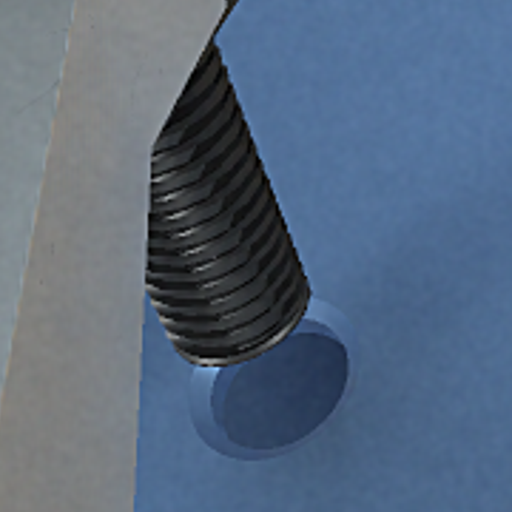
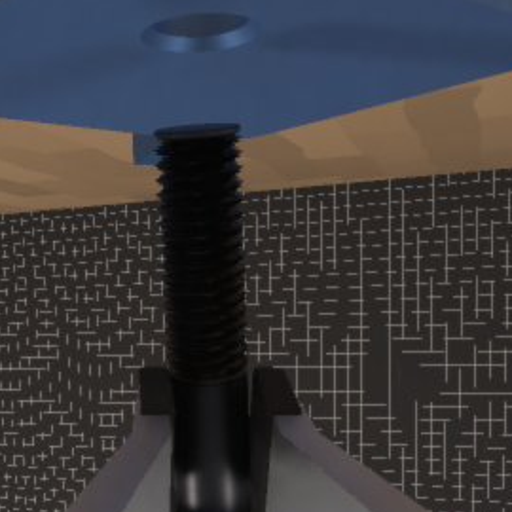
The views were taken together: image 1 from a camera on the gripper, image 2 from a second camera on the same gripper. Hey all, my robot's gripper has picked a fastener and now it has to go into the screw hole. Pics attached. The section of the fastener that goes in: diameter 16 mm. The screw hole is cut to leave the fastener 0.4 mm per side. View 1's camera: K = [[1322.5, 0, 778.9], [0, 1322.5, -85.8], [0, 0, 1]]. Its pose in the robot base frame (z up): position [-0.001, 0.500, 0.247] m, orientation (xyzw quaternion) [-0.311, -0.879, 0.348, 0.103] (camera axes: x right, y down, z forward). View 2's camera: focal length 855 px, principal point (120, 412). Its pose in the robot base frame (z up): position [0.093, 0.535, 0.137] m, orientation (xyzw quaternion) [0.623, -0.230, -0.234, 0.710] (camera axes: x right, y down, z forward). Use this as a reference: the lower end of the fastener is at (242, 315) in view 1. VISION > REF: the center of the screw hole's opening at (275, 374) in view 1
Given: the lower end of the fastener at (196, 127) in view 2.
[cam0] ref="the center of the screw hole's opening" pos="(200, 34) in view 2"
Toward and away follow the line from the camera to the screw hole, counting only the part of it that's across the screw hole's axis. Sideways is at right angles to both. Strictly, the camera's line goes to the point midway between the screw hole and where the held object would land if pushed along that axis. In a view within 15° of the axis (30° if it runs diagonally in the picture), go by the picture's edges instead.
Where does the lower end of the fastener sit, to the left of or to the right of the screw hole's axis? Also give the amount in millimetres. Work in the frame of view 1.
right, 1.0 mm
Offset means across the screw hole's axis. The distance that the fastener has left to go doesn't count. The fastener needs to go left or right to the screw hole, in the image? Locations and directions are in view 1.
Left
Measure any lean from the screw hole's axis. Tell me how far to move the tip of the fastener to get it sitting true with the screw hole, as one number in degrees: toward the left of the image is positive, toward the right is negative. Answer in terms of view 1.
-9°
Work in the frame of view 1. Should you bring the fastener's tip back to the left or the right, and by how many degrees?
The right, 9°
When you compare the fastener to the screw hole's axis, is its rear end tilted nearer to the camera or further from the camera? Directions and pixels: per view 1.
further
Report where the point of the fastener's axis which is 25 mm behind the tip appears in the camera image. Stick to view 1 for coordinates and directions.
(172, 152)
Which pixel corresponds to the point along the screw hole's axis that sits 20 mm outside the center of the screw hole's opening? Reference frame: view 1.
(218, 300)
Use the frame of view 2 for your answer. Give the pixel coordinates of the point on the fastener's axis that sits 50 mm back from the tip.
(208, 393)
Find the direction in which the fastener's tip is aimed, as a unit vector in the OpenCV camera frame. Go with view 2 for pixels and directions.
[-0.08, -0.92, -0.37]
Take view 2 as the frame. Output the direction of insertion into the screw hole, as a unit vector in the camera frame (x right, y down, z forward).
[-0.04, -0.99, -0.12]
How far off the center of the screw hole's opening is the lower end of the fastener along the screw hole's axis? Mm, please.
15.4 mm
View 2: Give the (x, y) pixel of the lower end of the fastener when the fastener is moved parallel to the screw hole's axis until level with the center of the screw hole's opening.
(194, 35)
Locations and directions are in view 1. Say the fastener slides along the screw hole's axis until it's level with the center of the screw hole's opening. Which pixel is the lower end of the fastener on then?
(284, 371)
